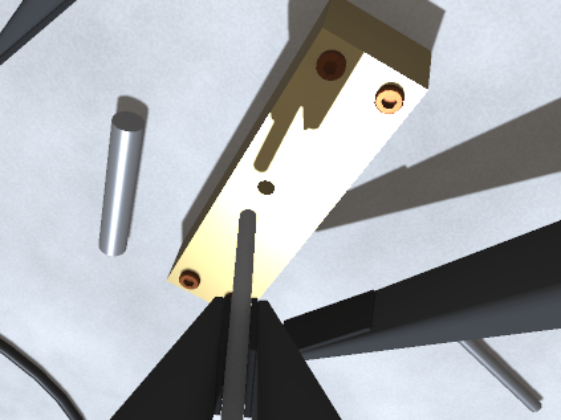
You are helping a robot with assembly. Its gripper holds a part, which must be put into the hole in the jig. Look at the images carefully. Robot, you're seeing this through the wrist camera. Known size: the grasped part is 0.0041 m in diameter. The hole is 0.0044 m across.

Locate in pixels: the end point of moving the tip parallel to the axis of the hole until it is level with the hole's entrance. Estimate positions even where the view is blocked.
x=257, y=186

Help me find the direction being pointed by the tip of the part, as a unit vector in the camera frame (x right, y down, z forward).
[0.09, -0.73, 0.68]

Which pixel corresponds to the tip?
x=248, y=214

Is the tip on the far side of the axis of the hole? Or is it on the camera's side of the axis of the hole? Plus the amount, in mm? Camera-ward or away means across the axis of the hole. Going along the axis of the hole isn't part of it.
0.5 mm to the far side

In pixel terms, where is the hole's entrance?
x=266, y=187

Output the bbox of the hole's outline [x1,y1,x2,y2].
[257, 180, 274, 195]

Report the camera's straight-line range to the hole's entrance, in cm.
17.9 cm

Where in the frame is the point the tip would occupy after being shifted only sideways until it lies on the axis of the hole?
x=256, y=215

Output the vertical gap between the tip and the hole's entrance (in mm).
11.0

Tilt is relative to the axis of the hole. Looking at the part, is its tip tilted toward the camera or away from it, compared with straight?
away

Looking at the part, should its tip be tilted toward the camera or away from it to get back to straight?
toward

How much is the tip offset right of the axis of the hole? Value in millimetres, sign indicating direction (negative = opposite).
-2.0

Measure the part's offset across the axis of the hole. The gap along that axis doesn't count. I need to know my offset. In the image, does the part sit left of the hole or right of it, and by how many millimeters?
Left of it, 2.0 mm

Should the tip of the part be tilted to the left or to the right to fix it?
The tip should be tilted to the right.

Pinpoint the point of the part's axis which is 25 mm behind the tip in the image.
x=242, y=289
